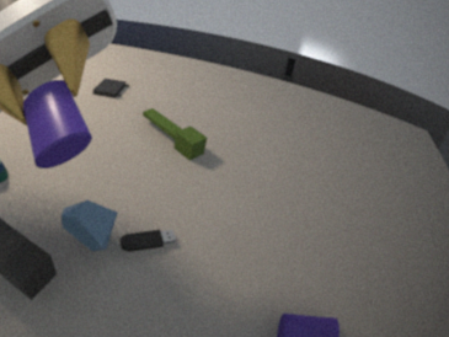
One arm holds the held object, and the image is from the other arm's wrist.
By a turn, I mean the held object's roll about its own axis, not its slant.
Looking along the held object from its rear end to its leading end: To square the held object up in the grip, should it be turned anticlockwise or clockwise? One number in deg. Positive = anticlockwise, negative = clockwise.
0
